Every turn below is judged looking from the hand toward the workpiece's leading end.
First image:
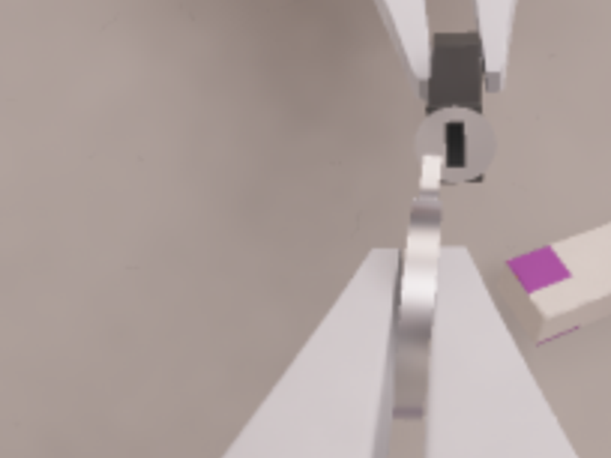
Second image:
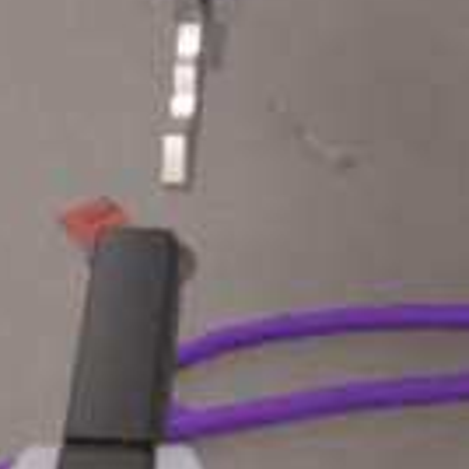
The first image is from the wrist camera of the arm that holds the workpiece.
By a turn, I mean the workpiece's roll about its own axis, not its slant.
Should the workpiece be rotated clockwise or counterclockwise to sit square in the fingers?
counterclockwise

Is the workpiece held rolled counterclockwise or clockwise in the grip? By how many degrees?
clockwise, 6°
